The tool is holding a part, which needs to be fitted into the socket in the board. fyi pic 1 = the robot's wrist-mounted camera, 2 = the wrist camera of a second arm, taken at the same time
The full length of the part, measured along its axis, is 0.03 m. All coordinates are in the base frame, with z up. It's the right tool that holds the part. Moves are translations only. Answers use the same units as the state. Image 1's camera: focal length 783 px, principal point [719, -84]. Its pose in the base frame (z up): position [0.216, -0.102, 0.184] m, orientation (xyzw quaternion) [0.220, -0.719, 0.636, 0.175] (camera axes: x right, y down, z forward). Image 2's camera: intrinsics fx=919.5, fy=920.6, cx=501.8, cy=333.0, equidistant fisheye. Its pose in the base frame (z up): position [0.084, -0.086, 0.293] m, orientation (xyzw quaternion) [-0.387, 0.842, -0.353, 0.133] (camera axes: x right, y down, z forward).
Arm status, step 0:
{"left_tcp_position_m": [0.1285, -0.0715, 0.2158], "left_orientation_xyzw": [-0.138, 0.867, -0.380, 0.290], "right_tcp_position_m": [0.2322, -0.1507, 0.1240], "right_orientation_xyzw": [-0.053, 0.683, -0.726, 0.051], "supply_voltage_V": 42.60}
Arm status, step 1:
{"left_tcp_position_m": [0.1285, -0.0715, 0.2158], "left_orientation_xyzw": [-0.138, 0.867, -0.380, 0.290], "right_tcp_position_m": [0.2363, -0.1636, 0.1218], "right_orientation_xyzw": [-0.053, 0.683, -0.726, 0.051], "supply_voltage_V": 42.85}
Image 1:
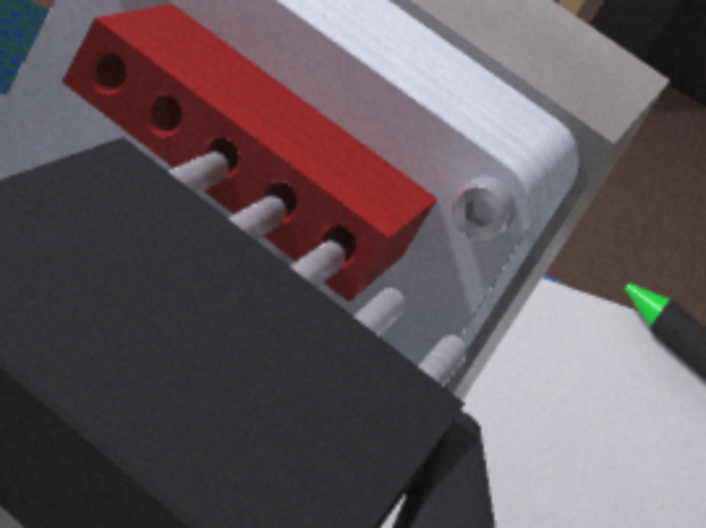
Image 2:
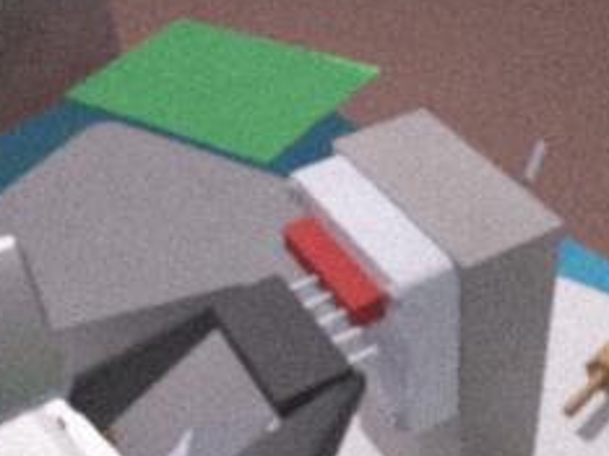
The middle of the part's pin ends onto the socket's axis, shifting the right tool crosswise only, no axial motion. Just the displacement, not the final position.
[0.0162, -0.0013, 0.0010]
